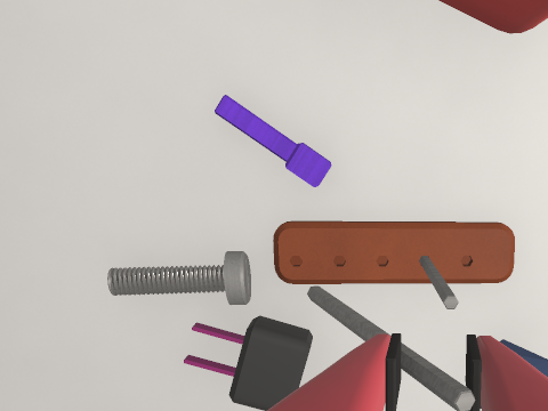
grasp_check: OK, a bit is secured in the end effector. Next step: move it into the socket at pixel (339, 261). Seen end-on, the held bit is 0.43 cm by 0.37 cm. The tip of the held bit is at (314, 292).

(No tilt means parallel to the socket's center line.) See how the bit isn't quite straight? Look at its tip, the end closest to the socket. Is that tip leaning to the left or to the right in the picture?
Left
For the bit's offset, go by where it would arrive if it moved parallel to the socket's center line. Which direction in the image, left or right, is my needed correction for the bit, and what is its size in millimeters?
Right, 5 mm
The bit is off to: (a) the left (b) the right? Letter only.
a
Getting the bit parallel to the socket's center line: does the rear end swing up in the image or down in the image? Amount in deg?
4 deg up
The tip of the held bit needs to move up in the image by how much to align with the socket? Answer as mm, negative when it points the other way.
-3
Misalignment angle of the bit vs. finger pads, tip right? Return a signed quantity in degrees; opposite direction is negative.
-27
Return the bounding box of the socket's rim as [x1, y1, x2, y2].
[333, 255, 345, 266]
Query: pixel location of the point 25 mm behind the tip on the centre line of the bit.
(348, 317)
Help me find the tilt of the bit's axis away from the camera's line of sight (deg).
23
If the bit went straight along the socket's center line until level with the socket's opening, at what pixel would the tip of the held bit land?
(325, 253)
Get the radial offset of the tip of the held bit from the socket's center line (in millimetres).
6
